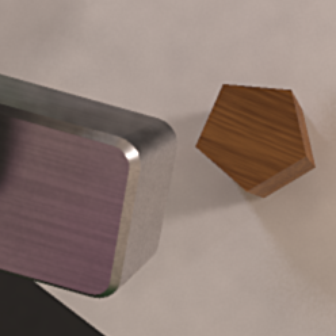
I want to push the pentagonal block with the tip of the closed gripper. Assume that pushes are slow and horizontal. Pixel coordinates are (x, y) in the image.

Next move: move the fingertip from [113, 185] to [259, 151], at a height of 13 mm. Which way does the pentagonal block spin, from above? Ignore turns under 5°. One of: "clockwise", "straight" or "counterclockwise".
straight
